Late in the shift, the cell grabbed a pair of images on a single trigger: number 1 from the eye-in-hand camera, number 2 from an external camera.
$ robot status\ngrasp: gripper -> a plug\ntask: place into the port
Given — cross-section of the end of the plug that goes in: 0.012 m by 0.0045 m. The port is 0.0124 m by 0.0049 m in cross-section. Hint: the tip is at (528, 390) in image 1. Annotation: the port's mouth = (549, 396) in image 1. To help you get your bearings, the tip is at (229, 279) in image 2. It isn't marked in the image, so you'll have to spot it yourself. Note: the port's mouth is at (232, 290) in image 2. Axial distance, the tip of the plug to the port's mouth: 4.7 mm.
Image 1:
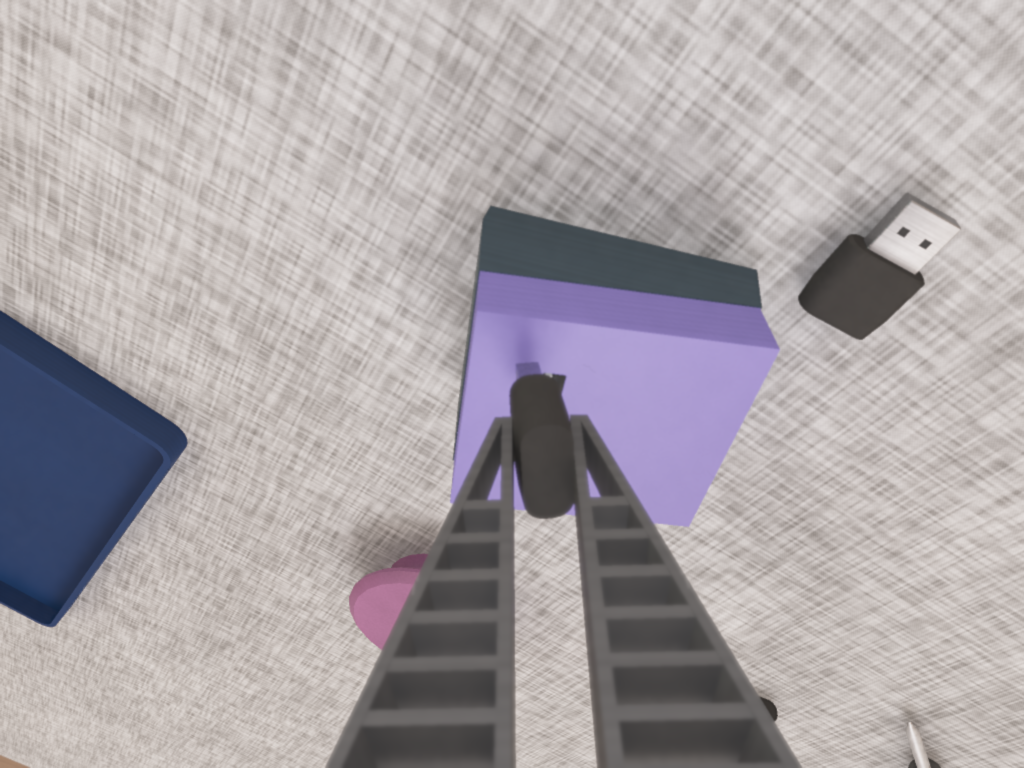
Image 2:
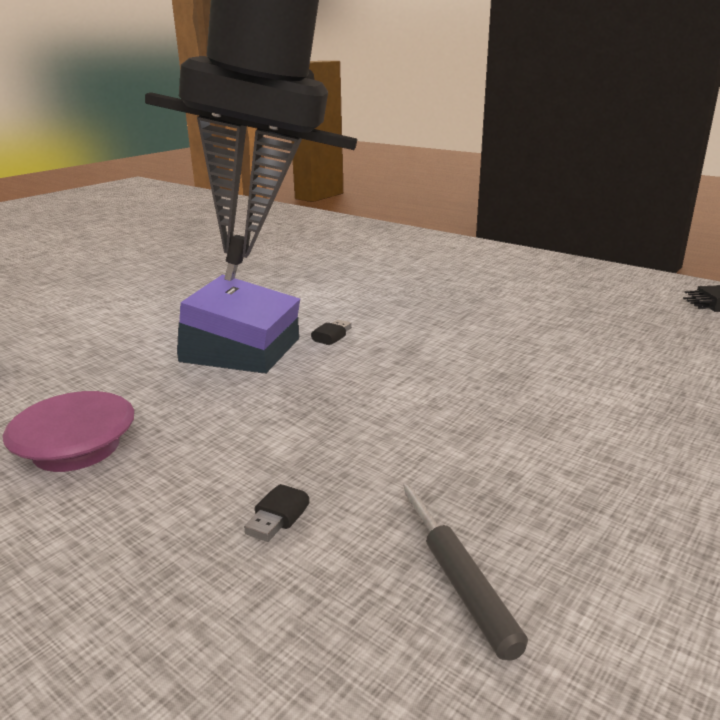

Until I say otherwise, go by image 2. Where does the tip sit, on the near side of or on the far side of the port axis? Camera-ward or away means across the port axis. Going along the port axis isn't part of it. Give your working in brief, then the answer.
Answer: Image 2: tip at (229, 279), port at (232, 290)
Image 1: tip at (528, 390), port at (549, 396)
Let g be the gap along the axis, d the offset away from image 2's camera, and s the offset to the right in image 2
s ≈ -2.6 mm
In image 2 it looks 7.2 mm out along the axis: 0.91 g + 0.42 d = 7.2
In image 1 it looks -1.5 mm out along the axis: 0.66 g - 0.73 d - 0.15 s = -1.5
Solving: g = 4.7 mm, d = 6.9 mm
Final answer: far side

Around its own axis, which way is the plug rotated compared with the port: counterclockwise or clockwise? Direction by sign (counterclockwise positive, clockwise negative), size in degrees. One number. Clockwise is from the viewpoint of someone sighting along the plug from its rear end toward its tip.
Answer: 11

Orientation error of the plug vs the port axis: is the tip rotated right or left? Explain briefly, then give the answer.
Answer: Tip at (229, 279)
20 mm back along its center line: (236, 250)
If it were straight, that would be at (231, 251)
The difference has a component of 4.8 px right
At about 1.54 px/mm, that's 4.8 / 1.54 = 3.1 mm
Its rear end leans asin(3.1 / 20) = 9° that way, so its tip points left
Final answer: left

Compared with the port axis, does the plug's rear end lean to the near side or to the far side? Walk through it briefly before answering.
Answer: If it were straight, the plug would be seen about 66° from end-on
It's seen about 78° from end-on
Its rear end leans 78 - 66 = 12° to the far side, so its tip points to the near side
Final answer: far side
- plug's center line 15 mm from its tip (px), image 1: (537, 428)
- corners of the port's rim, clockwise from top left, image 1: (542, 372), (566, 375), (555, 419), (532, 417)
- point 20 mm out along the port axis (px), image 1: (553, 469)
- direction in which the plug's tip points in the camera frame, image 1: [-0.09, -0.44, 0.89]
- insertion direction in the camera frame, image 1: [0.00, -0.65, 0.76]
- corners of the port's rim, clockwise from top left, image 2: (224, 292), (233, 286), (239, 288), (231, 294)
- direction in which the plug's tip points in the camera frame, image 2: [-0.30, 0.92, 0.26]
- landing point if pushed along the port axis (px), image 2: (228, 285)
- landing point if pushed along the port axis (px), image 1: (527, 374)

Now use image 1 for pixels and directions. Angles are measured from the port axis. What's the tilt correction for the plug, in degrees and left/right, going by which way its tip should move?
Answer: 6° right

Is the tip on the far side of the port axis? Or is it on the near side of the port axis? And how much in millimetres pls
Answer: near side, 6.2 mm

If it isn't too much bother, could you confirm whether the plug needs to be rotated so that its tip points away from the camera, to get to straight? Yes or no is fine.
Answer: No

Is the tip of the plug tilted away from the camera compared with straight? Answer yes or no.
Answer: yes
